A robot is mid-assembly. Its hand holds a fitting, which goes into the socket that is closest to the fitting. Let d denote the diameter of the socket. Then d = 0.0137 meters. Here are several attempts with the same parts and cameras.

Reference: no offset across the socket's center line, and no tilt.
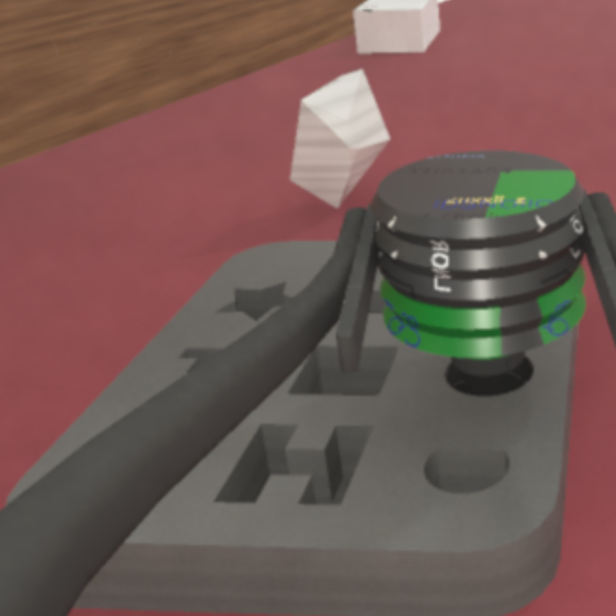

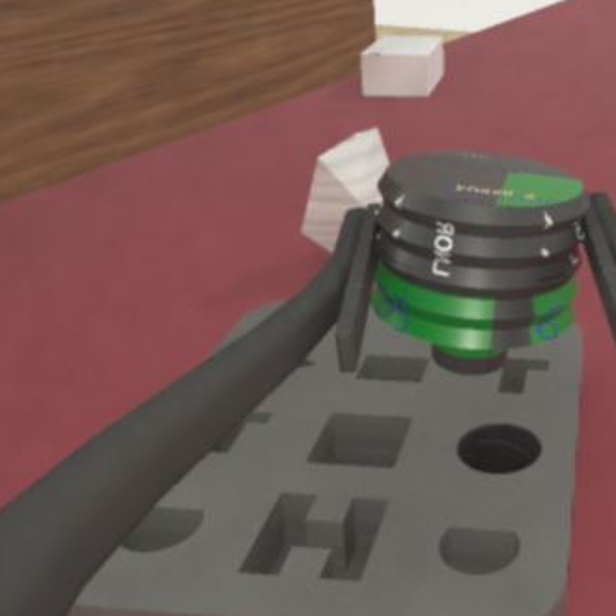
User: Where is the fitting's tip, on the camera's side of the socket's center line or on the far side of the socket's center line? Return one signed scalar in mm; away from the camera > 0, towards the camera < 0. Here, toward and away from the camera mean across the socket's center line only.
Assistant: -3.1

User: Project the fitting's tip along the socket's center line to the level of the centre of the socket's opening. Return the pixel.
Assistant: [469, 459]

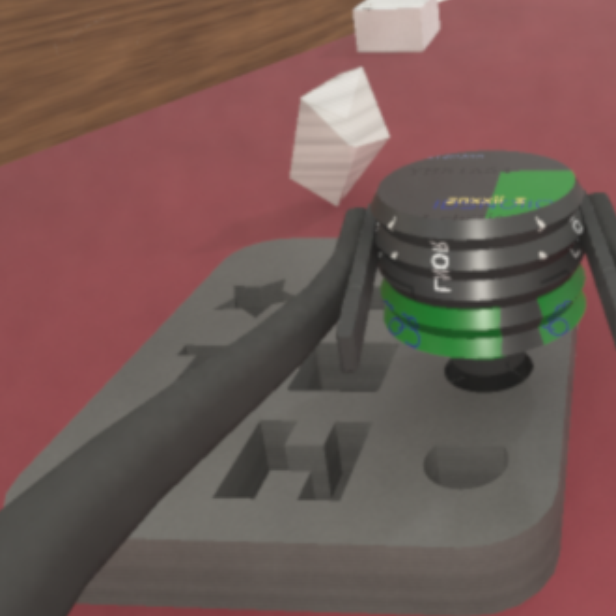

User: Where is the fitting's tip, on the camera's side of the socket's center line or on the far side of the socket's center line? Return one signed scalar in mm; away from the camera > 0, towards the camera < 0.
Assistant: -0.1

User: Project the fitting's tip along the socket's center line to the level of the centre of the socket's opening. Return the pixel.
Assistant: [489, 367]

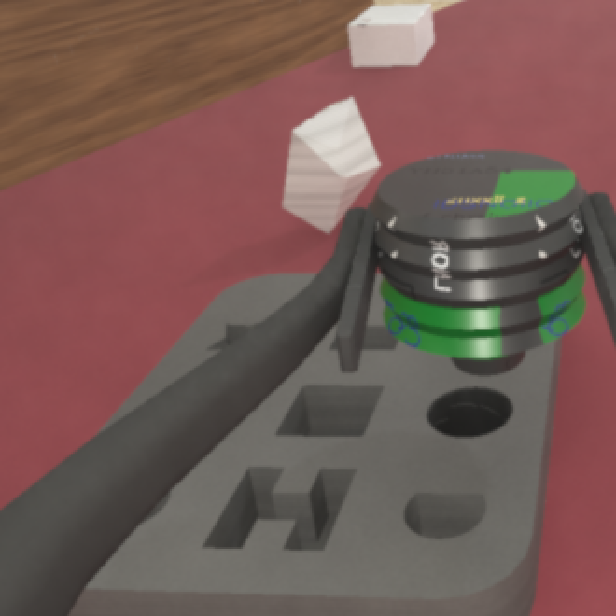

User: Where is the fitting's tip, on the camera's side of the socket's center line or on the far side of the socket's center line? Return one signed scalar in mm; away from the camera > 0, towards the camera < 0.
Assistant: -2.3

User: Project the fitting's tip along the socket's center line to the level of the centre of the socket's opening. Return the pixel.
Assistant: [492, 417]
